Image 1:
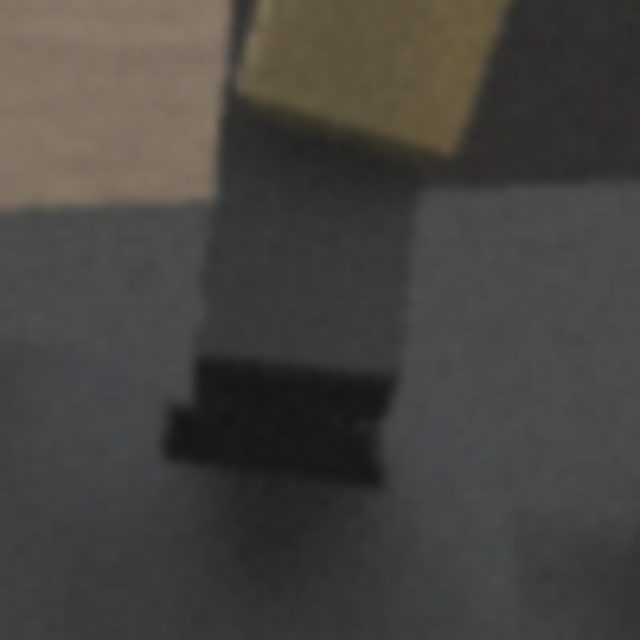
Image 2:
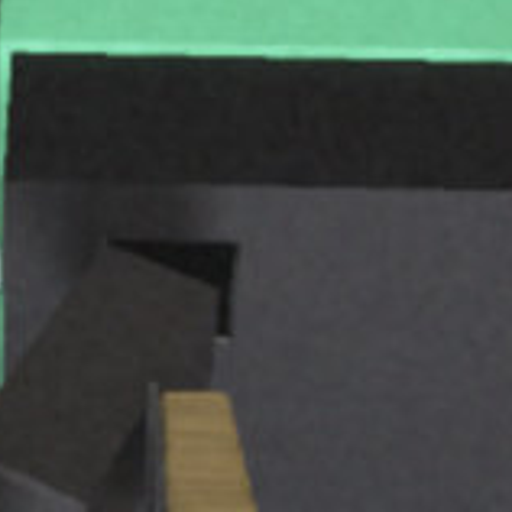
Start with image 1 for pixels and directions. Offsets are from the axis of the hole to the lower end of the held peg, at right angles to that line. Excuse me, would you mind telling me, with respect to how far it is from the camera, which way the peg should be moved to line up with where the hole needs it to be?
Nearer the camera
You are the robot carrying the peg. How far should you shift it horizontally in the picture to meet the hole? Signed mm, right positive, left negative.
-1 mm
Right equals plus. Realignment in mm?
-1 mm
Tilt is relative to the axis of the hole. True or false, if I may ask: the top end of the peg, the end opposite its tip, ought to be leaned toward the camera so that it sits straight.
True
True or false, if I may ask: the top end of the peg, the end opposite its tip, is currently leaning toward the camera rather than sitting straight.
False
